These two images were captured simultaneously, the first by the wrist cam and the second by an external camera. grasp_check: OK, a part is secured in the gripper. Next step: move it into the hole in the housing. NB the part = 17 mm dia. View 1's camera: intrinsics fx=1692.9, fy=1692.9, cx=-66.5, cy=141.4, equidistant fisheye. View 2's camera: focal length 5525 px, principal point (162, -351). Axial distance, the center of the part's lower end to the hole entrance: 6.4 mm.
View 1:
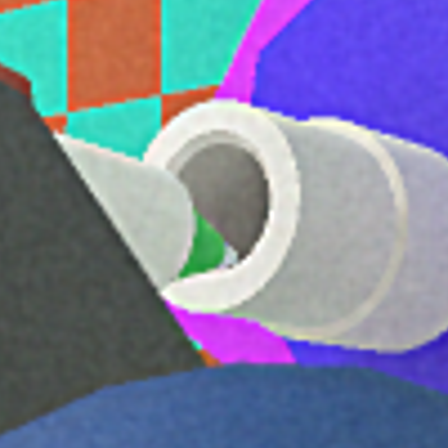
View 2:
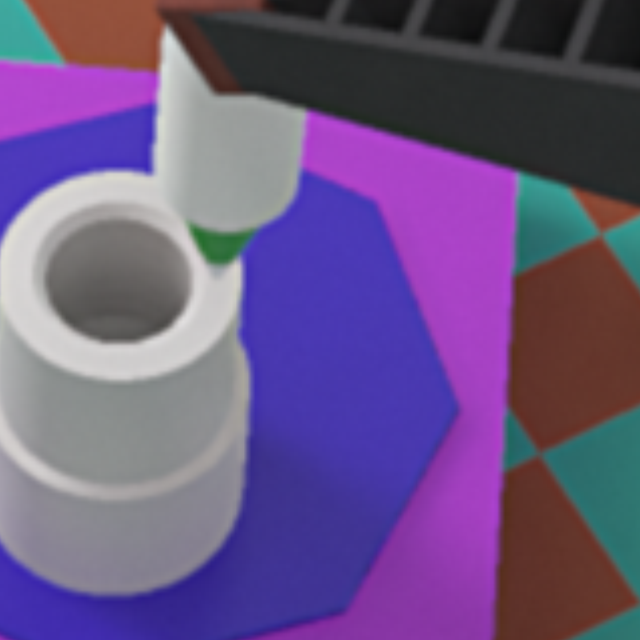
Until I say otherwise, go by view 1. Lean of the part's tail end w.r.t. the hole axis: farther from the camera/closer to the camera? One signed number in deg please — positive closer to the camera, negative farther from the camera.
2

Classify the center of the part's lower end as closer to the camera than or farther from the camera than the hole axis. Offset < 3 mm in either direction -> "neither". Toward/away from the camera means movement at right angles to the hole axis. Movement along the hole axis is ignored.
Closer
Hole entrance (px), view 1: (211, 205)
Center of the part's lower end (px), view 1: (231, 258)
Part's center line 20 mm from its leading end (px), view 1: (141, 233)
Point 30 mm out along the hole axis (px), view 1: (67, 172)
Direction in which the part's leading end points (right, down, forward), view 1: [0.69, 0.21, 0.69]
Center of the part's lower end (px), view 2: (216, 273)
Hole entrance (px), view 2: (119, 274)
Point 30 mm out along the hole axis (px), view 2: (124, 138)
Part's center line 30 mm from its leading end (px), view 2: (230, 125)
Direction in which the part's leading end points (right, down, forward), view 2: [-0.05, 0.66, 0.75]
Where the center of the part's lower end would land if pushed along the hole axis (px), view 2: (214, 301)
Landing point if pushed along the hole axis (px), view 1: (260, 263)

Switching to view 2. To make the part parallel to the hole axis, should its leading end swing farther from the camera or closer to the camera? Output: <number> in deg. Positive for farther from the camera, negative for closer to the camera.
3
